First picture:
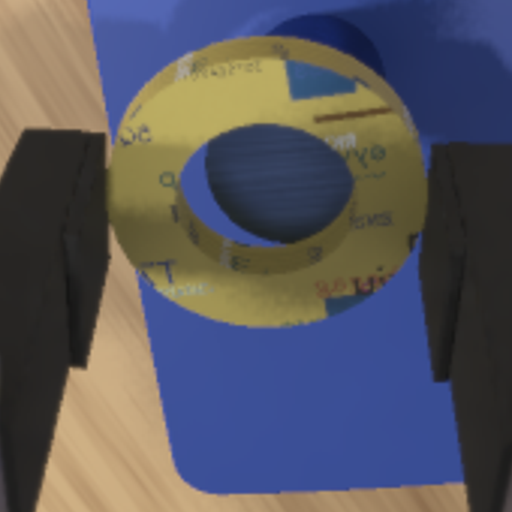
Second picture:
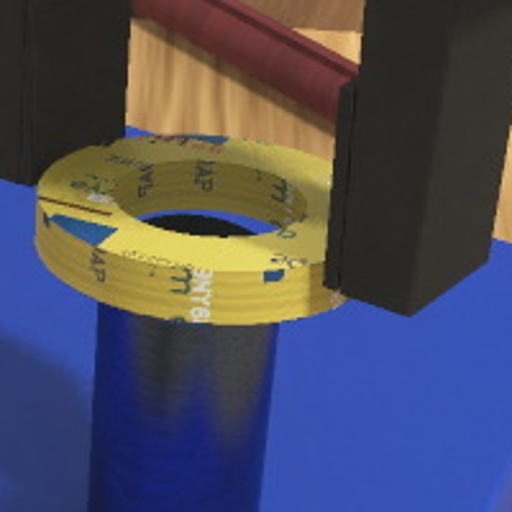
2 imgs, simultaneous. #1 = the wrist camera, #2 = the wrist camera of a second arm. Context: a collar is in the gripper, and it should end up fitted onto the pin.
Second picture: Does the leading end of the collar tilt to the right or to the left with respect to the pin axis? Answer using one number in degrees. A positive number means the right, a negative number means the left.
1
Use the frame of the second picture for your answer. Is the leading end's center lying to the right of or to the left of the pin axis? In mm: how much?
1.3 mm right
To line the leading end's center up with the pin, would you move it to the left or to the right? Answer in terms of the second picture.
left
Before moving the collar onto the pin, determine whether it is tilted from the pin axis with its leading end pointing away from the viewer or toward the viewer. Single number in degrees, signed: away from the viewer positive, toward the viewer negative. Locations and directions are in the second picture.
-12
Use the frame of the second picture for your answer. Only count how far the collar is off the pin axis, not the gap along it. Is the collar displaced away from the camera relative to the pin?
No
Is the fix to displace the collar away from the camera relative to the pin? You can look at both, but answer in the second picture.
Yes
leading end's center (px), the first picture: [267, 174]
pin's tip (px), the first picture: [287, 168]
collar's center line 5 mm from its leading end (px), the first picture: [266, 197]
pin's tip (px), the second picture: [191, 268]
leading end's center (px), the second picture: [205, 248]
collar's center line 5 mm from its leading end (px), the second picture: [208, 205]
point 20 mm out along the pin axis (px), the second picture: [203, 113]
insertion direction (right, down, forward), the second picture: [-0.04, 0.88, 0.47]
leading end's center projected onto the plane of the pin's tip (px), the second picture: [203, 277]
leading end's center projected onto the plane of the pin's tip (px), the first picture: [271, 162]
